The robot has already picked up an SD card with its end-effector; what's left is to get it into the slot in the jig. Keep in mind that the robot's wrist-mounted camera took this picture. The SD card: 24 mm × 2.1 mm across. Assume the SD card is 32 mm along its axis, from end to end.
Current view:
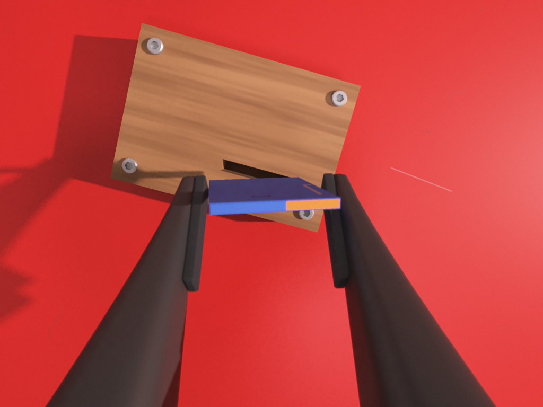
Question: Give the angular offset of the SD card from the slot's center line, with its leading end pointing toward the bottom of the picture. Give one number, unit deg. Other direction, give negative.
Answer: -3
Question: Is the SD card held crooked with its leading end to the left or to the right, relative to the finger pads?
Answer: Left
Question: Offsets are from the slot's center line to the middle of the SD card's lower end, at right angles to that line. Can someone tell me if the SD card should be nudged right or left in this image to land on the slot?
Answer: It should be nudged right.
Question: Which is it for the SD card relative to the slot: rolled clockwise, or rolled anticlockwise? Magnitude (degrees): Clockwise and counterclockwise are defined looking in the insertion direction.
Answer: 16° anticlockwise
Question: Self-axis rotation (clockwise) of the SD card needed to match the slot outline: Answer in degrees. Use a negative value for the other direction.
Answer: 16
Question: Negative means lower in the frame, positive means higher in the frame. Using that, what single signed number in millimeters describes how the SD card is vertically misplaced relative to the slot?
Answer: -1 mm
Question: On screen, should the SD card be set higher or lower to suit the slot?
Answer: higher
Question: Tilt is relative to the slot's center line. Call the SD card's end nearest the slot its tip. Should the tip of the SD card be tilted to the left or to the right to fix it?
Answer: The tip should be tilted to the right.
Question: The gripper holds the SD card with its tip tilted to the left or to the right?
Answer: The tip is tilted to the left.
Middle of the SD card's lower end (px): (254,182)
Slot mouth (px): (260,175)
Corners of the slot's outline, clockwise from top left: (222,159), (299,179), (296,190), (219,170)
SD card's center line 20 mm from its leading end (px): (266,195)
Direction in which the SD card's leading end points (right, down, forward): [-0.17, -0.20, 0.96]
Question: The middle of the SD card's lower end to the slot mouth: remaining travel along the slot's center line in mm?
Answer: Hard to tell when looking along the axis: probably 14 to 26 mm. A side view would settle it.
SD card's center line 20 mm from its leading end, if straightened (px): (251,190)
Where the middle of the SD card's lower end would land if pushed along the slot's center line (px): (256,177)
